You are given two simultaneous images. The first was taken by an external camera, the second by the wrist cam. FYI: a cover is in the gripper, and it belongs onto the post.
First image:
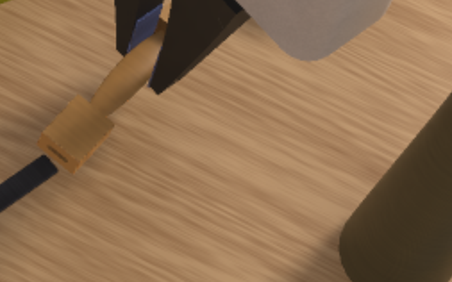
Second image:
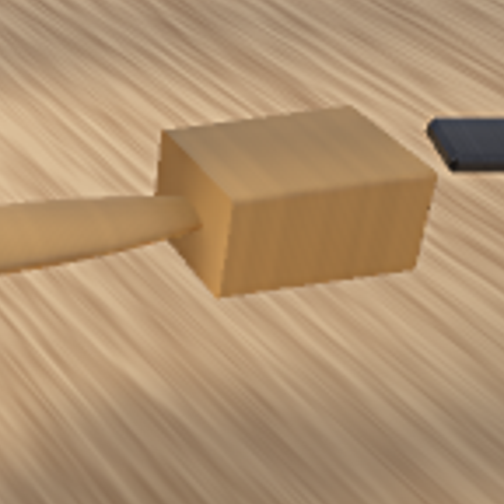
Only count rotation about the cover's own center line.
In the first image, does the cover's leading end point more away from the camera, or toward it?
toward
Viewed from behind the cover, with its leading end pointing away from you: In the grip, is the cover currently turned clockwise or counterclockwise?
counterclockwise
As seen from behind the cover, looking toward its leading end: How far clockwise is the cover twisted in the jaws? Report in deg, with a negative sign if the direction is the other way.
-5
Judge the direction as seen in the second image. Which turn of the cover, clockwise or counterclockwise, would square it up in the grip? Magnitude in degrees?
clockwise, 5°
